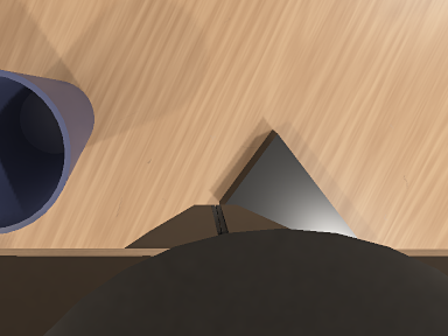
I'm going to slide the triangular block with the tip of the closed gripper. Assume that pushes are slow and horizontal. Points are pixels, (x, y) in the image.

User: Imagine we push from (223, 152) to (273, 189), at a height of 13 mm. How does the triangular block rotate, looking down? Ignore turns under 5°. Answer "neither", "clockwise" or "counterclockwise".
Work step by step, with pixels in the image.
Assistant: In the image, it goes mostly right.
The center of mass is at (288, 198).
The push's line passes through the center of mass.
Pushing right, through the center of mass, slides it with almost no turn.
Answer: neither
